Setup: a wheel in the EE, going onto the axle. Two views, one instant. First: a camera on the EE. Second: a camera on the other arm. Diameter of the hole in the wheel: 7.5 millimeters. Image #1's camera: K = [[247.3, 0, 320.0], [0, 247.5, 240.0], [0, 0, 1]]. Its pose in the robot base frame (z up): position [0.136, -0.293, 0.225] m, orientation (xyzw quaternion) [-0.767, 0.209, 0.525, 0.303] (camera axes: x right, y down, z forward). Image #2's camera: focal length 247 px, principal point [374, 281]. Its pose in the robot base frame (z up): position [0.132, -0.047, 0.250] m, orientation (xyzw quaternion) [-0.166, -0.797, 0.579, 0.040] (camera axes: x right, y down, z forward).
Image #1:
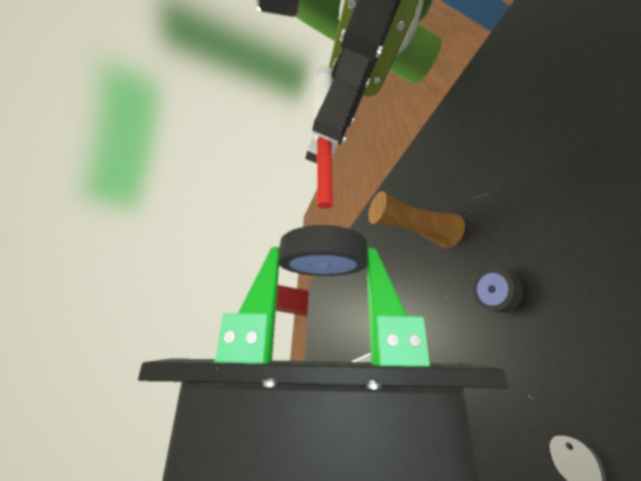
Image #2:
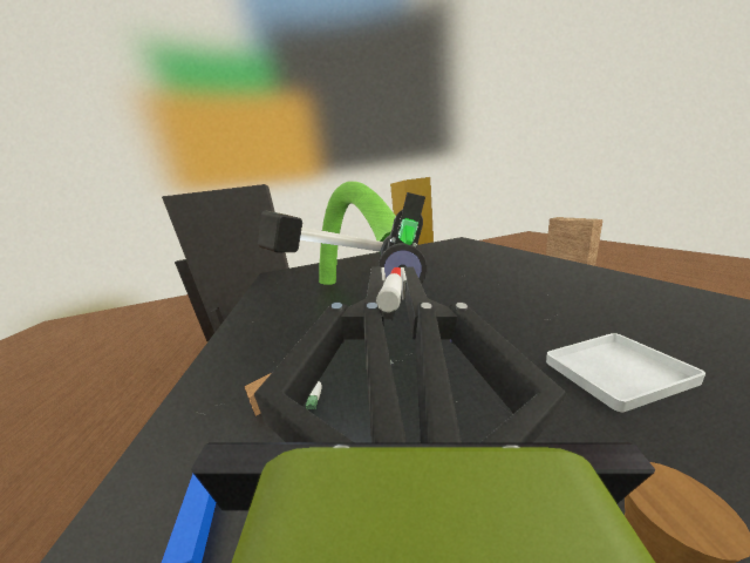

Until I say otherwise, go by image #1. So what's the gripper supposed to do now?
Tilt the wheel's rear end 4.6° away from the viewer, pivoting on its leading end. Shift the wheel 0.10 cm to the right and 0.37 cm toward the viewer. Then slide it straight on.
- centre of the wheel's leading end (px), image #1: [323, 242]
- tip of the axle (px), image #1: [325, 205]
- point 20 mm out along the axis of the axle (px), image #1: [325, 248]
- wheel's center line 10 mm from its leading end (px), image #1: [322, 263]
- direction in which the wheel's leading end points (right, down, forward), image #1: [0.02, -0.93, 0.37]
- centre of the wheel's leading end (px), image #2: [402, 269]
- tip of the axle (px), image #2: [396, 272]
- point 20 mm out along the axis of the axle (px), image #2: [397, 268]
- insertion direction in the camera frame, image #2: [-0.13, 0.18, -0.97]
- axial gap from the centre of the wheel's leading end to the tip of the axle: 1.63 cm
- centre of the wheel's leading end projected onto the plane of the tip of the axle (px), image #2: [402, 272]
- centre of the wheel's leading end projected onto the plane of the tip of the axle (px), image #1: [323, 208]

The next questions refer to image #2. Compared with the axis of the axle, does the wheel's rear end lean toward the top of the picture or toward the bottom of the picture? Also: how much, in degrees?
2.2° up

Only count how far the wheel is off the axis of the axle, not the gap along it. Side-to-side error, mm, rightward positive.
3.8 mm
